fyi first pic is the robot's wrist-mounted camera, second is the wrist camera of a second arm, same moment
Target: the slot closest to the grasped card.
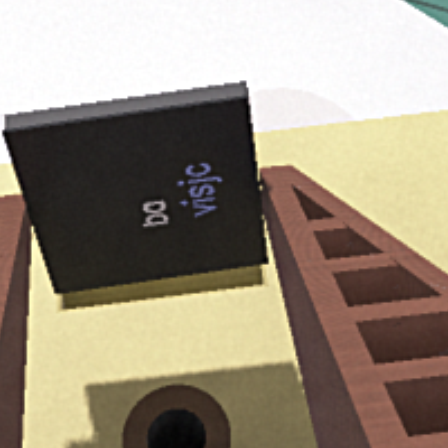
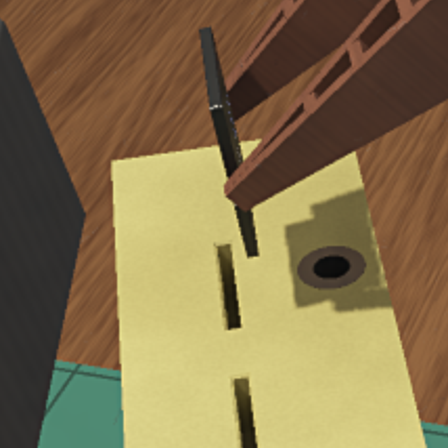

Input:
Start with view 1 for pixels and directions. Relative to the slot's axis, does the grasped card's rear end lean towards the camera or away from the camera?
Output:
away

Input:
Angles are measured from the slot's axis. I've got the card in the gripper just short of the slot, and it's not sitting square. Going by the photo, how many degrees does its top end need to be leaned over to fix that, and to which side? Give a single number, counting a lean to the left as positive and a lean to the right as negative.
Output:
-2°

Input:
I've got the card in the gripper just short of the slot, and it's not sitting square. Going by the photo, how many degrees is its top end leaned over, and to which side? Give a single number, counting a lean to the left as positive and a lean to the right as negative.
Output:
2°

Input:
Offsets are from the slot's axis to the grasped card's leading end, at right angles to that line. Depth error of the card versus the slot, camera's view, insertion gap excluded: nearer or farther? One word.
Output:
nearer

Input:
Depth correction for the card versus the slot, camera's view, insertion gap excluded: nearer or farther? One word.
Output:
farther
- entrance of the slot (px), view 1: [162, 285]
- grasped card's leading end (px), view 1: [161, 271]
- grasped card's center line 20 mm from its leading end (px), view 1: [139, 173]
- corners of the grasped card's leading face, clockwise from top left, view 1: [54, 278], [266, 248], [269, 264], [55, 295]
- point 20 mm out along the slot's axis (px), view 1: [150, 208]
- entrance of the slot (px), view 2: [228, 283]
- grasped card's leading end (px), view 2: [246, 214]
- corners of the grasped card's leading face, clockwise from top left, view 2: [235, 174], [246, 171], [259, 256], [247, 259]
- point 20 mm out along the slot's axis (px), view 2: [215, 193]
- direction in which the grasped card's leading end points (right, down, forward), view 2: [0.09, 0.80, 0.59]
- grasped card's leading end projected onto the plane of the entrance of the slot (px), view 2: [255, 277]
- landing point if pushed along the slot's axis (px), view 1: [169, 323]
